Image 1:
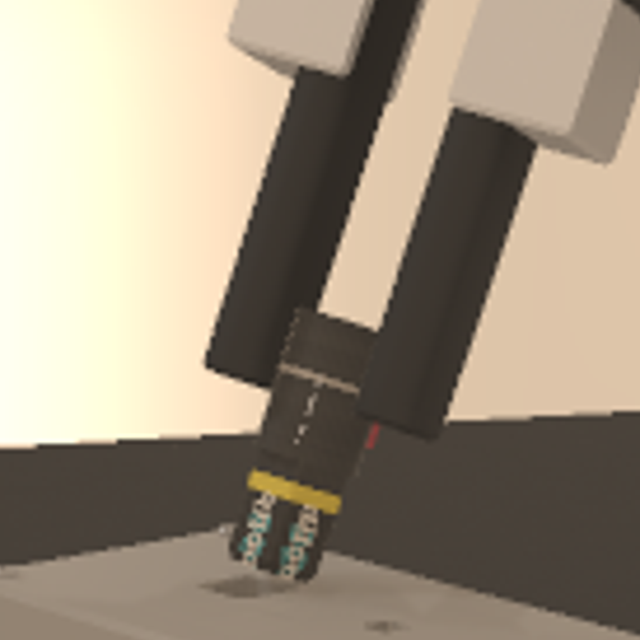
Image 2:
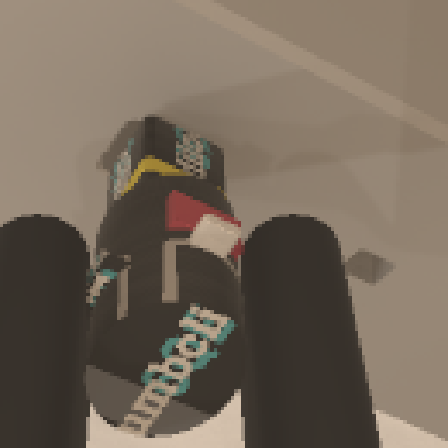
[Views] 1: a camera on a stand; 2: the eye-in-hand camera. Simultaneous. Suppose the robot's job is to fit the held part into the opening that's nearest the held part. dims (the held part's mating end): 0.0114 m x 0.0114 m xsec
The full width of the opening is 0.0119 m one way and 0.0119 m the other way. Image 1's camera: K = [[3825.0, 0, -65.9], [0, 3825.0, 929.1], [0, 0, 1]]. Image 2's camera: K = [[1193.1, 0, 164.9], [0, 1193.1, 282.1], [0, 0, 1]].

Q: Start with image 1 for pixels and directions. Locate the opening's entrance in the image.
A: (247, 586)
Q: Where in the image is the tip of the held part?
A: (268, 571)
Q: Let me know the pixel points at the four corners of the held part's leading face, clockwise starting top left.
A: (229, 558), (271, 571), (308, 584), (265, 571)
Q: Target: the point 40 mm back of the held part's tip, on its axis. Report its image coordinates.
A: (346, 334)
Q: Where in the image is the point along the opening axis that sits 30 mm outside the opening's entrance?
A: (250, 403)
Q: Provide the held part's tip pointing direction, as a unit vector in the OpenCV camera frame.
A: [-0.30, 0.94, 0.14]
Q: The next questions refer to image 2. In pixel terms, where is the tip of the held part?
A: (165, 158)
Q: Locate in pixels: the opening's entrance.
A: (153, 163)
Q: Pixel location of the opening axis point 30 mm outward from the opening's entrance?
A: (100, 351)
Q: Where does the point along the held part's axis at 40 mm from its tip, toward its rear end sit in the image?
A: (165, 359)
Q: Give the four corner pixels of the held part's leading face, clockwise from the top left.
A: (150, 113), (216, 145), (179, 201), (115, 170)
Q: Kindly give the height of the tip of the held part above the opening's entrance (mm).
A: 2.0 mm
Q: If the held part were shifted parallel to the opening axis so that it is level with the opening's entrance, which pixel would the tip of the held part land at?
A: (168, 147)
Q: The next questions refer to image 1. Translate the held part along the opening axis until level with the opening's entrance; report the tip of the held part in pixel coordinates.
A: (268, 583)
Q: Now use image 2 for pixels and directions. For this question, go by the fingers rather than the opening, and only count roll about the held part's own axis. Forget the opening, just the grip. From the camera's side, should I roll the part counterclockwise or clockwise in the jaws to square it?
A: counterclockwise
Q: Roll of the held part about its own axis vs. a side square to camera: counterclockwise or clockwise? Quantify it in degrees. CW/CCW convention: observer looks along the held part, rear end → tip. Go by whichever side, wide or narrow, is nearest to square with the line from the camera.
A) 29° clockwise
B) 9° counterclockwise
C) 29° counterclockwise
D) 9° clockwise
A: A
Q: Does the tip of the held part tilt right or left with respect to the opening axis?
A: left
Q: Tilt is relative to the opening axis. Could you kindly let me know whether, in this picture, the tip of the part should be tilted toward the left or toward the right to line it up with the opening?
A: The tip should be tilted toward the right.
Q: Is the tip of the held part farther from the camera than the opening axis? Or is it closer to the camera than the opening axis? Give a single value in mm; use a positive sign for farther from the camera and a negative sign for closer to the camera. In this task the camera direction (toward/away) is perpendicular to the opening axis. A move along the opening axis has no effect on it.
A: -4.0
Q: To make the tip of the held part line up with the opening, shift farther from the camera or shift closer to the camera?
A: farther
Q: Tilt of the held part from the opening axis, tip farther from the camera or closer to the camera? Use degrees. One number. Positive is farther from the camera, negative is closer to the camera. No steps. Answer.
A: 19
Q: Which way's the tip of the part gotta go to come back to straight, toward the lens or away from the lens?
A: Toward
